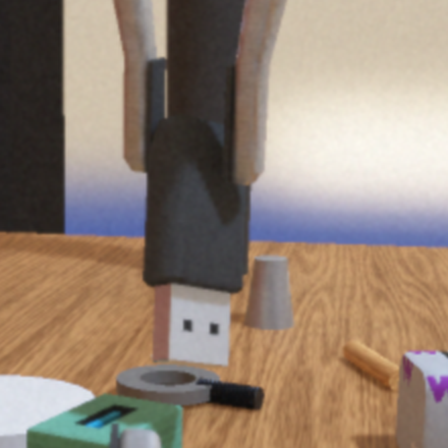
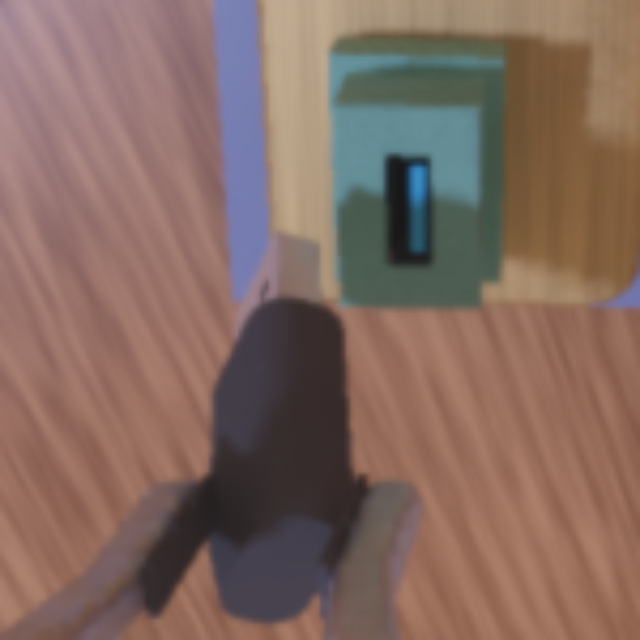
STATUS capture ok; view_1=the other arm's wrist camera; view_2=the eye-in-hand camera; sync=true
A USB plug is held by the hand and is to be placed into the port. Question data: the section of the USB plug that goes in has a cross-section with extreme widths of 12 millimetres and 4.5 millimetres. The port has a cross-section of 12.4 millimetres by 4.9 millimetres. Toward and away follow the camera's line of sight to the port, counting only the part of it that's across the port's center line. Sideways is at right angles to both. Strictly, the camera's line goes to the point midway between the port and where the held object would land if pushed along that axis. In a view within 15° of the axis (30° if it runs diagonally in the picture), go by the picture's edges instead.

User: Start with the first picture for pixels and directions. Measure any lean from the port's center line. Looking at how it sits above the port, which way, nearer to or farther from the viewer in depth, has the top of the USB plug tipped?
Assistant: Away from the viewer

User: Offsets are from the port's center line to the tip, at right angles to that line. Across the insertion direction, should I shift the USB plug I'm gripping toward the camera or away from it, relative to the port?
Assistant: I should shift it away from the camera.

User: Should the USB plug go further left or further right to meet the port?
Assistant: left

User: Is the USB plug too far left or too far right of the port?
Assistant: right

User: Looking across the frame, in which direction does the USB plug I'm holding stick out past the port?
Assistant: To the right.

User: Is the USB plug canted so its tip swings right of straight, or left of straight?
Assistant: Left

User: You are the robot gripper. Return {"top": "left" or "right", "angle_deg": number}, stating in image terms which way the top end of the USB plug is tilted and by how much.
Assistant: {"top": "right", "angle_deg": 1.8}
